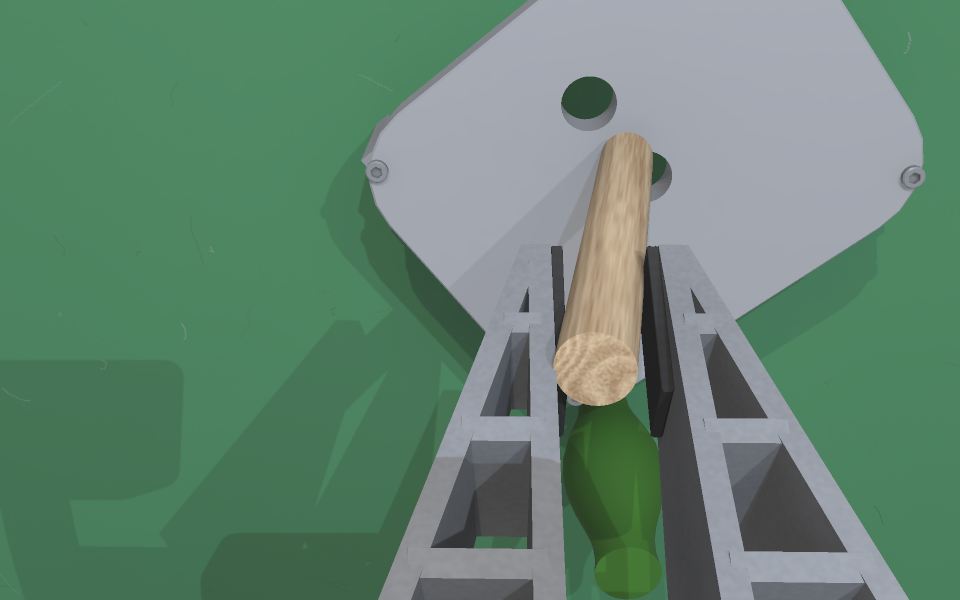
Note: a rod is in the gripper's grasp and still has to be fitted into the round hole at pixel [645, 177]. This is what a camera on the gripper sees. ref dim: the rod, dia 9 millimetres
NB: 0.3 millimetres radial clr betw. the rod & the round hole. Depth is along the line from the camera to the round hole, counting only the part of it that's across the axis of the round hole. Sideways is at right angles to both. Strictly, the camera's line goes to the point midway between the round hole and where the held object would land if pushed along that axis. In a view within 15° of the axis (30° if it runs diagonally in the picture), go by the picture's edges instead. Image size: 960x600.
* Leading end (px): (626, 157)
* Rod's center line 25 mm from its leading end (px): (619, 207)
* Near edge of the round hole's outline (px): (636, 153)
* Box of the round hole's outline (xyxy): [617, 151, 672, 202]
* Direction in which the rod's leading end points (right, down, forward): [0.17, -0.43, 0.89]
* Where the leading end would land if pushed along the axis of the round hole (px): (624, 151)
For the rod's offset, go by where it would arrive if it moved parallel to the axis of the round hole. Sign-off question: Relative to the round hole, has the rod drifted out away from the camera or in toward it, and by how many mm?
In toward the camera, 5.8 mm
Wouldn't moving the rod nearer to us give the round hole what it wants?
No
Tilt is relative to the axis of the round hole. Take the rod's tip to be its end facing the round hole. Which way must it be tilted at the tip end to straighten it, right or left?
left
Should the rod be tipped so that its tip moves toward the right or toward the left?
Its tip should move toward the left.
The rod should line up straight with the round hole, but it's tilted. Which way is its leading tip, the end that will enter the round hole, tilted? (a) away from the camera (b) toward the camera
a
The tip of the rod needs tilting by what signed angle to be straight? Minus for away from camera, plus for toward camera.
+3.5°
